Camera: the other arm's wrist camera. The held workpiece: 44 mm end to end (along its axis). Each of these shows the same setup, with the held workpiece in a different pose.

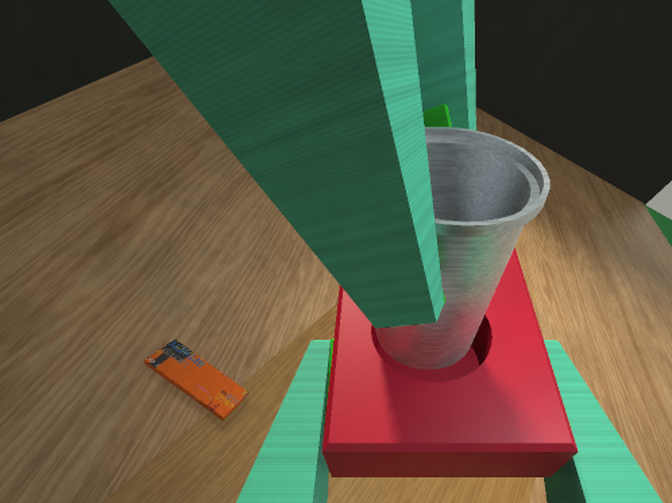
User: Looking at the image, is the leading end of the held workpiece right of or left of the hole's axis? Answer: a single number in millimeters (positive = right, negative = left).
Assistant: -1.8
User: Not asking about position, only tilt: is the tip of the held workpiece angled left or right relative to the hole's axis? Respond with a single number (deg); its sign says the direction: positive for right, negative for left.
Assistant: -2
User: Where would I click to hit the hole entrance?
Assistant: (431, 329)
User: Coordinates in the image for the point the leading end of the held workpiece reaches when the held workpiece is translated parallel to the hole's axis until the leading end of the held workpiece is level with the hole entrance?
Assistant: (423, 334)
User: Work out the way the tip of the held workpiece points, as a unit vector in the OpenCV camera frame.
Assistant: [-0.03, 0.64, 0.77]

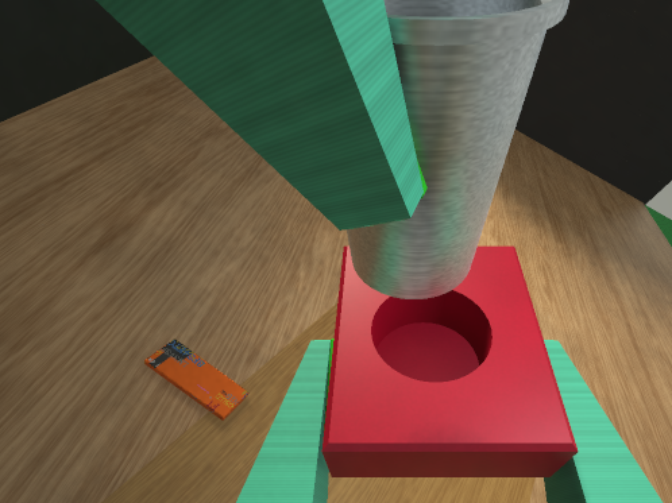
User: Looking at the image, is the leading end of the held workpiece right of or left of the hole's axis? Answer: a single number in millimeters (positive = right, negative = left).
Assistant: -6.5
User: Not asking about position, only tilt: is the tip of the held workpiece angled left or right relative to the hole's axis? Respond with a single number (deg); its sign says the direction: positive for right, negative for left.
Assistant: 0
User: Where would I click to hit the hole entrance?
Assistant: (431, 329)
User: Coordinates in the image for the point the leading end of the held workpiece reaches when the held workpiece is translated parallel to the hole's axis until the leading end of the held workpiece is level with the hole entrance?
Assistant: (406, 331)
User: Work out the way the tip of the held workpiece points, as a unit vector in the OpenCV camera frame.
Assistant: [0.00, 0.62, 0.79]

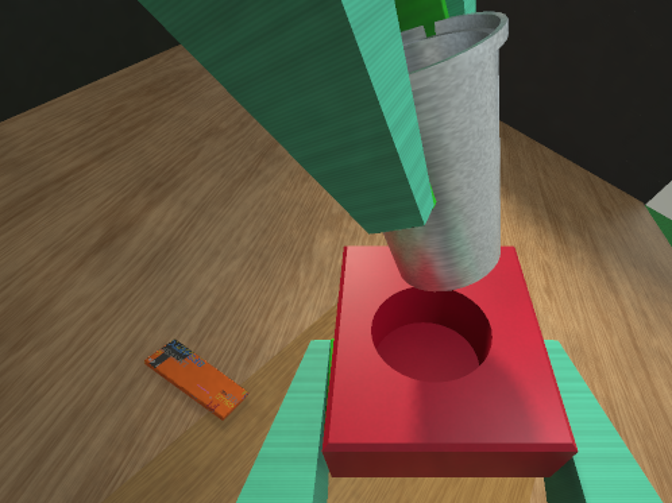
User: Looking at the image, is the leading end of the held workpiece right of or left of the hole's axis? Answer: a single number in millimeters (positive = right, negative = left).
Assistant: 1.3
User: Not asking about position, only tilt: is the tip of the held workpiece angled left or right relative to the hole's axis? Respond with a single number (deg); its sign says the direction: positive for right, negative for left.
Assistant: 17
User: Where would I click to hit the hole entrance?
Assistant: (431, 329)
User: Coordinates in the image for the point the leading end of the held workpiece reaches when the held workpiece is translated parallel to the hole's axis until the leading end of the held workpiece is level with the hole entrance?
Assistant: (440, 303)
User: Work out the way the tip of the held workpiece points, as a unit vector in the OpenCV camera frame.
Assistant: [0.28, 0.67, 0.69]

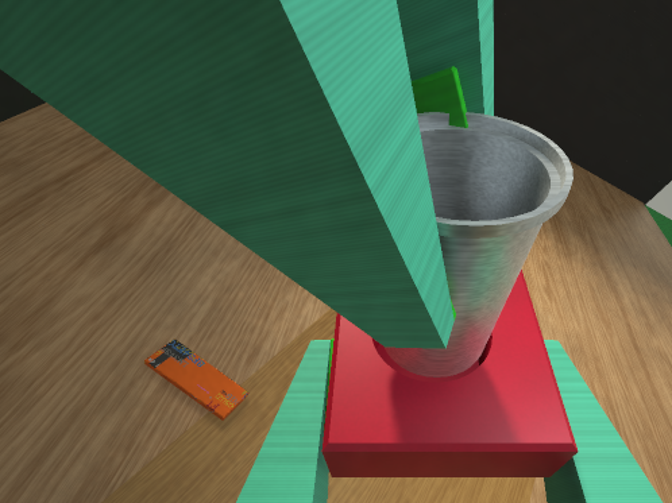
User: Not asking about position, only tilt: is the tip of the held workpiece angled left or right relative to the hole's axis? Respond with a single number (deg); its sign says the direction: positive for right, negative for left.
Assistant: 0
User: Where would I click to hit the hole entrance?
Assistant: (431, 329)
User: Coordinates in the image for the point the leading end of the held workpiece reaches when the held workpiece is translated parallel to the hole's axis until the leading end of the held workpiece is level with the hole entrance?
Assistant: (430, 349)
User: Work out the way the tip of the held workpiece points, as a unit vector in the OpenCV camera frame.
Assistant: [0.00, 0.62, 0.78]

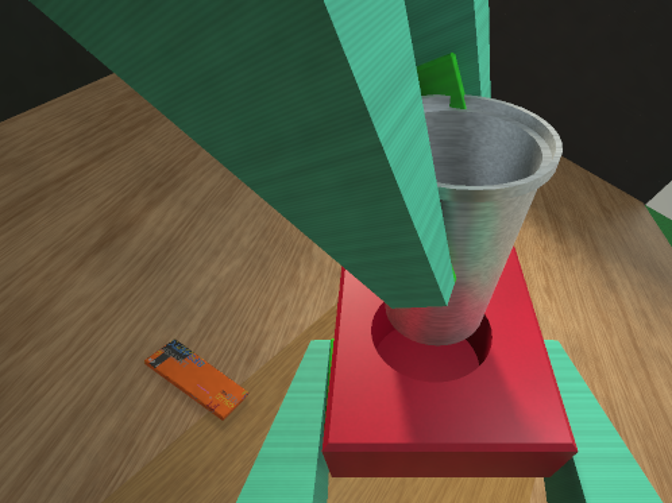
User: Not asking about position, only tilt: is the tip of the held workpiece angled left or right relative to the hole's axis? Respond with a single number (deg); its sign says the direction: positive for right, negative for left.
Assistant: 0
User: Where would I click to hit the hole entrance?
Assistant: (431, 329)
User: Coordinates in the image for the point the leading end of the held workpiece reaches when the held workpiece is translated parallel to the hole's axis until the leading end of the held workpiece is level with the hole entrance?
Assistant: (431, 321)
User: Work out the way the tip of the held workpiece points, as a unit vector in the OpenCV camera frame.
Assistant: [-0.01, 0.62, 0.78]

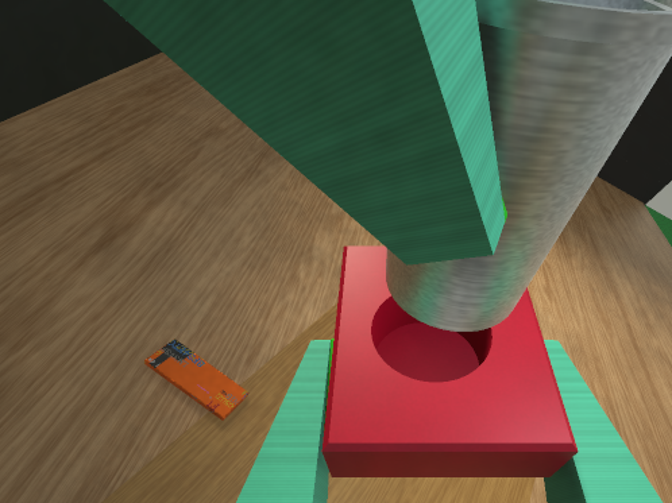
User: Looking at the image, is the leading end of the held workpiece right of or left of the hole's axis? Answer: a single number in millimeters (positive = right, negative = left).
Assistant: 2.6
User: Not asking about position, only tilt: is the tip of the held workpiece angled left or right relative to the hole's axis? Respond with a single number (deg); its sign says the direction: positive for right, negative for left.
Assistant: -5
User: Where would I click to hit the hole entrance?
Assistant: (431, 329)
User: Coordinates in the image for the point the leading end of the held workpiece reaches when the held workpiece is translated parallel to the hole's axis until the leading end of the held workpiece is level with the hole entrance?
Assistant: (435, 362)
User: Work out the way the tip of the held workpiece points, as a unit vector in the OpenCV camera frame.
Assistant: [-0.09, 0.63, 0.77]

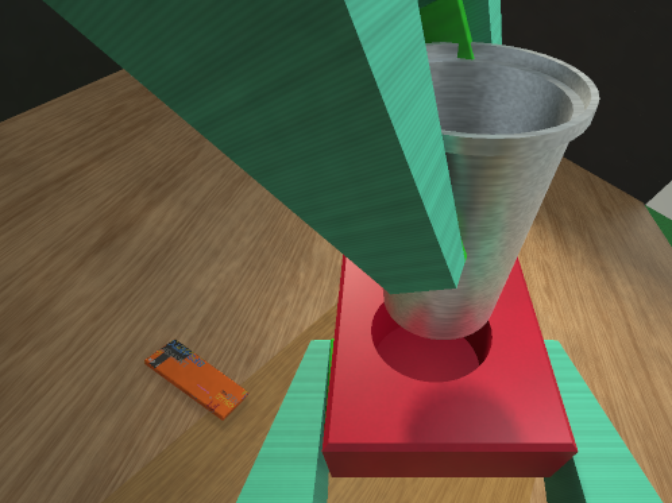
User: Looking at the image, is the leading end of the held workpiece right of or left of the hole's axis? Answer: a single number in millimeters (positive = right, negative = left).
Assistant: 0.4
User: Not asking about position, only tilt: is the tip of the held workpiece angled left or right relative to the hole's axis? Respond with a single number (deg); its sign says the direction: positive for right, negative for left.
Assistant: 0
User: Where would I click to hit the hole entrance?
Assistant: (431, 329)
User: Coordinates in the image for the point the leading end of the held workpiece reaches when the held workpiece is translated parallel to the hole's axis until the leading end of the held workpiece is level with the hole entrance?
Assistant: (431, 338)
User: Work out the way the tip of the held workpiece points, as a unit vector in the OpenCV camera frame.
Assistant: [-0.01, 0.62, 0.79]

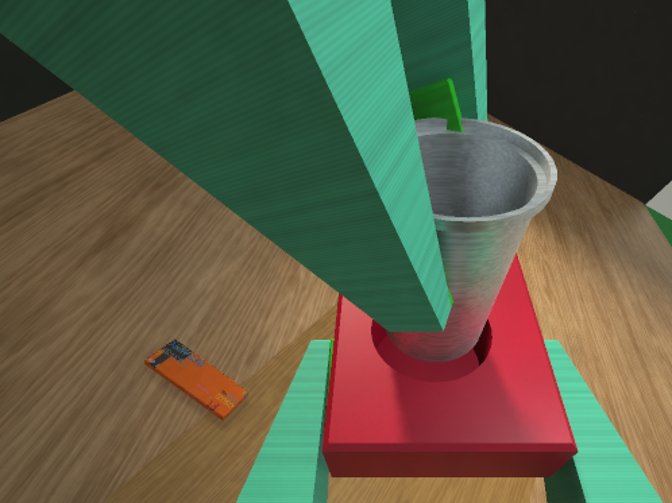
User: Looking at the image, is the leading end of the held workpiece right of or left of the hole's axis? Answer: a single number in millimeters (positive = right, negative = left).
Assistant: 0.0
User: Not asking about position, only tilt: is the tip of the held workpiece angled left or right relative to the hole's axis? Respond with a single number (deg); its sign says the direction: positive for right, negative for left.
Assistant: 0
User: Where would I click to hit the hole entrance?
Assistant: (431, 329)
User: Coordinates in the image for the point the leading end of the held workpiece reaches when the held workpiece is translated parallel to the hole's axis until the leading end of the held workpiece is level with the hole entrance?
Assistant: (431, 329)
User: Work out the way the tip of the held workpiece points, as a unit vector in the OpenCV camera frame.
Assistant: [0.00, 0.62, 0.79]
